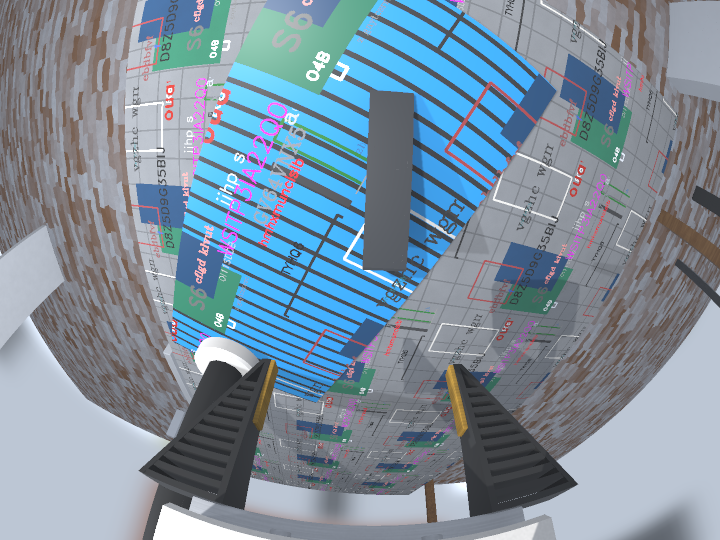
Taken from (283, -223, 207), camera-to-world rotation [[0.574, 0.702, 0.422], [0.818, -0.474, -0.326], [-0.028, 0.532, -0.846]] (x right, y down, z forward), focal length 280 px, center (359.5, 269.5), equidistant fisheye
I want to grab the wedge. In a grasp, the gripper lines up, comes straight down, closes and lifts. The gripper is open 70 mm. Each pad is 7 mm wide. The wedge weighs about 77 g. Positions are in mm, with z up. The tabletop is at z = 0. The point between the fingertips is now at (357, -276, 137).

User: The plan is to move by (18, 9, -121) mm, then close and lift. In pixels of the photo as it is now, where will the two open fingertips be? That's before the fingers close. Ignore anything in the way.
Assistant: (342, 248) and (432, 250)

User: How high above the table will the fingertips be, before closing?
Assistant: 16 mm

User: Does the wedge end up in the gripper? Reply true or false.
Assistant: true

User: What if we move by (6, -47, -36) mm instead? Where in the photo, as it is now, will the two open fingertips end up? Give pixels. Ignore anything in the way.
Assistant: (247, 346) and (363, 354)

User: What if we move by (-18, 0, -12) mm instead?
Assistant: (253, 318) and (423, 324)

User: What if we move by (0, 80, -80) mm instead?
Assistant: (419, 196) and (527, 206)

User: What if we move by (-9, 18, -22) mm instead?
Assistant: (304, 300) and (466, 303)
